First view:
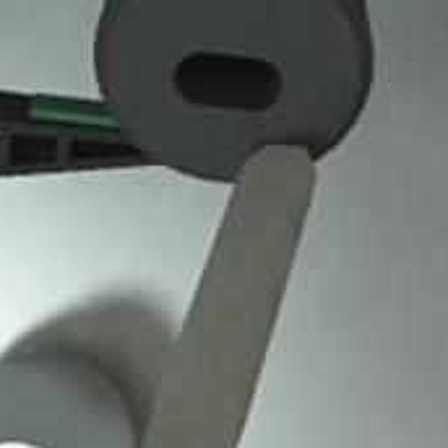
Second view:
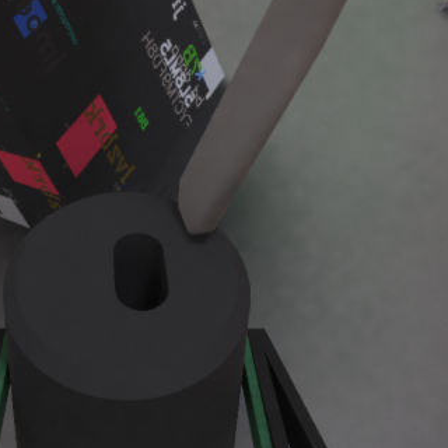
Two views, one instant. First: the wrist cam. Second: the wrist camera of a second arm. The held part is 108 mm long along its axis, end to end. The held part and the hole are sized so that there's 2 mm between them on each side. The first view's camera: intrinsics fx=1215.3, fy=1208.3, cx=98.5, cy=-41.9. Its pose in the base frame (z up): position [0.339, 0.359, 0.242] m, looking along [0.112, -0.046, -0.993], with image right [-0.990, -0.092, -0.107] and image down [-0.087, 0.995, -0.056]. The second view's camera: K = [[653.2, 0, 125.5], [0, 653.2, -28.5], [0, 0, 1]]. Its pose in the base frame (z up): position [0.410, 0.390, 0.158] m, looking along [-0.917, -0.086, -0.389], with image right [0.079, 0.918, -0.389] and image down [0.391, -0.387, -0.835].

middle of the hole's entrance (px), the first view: (227, 82)
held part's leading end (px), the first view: (286, 151)
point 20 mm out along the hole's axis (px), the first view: (221, 158)
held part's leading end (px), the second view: (188, 217)
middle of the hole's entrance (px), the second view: (140, 269)
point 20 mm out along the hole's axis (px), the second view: (142, 159)
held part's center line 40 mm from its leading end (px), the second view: (292, 29)
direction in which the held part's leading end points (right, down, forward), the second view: [-0.28, 0.80, 0.54]
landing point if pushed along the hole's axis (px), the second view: (188, 224)
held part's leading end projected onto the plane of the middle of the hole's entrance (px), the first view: (285, 146)
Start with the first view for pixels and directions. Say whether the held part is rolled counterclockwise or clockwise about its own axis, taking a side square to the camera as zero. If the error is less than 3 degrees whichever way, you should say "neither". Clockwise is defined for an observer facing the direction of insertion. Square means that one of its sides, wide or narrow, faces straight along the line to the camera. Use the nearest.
counterclockwise
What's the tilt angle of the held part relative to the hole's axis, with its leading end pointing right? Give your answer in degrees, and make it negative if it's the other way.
+13
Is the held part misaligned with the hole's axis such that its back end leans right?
no
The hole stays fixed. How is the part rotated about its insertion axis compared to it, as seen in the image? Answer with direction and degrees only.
counterclockwise 15 degrees
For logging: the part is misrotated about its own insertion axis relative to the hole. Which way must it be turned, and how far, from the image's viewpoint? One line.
clockwise 15 degrees
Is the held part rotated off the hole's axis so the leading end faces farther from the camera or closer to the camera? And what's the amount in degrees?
closer, 14 degrees
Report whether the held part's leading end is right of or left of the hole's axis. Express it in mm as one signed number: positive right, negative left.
+7.8
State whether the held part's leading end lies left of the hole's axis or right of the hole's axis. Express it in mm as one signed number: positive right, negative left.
+7.8
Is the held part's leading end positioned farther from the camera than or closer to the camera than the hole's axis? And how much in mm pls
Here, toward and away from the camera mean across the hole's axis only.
farther, 9.1 mm
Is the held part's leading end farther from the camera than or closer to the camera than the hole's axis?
farther
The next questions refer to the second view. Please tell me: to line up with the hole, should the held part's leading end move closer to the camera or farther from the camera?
closer
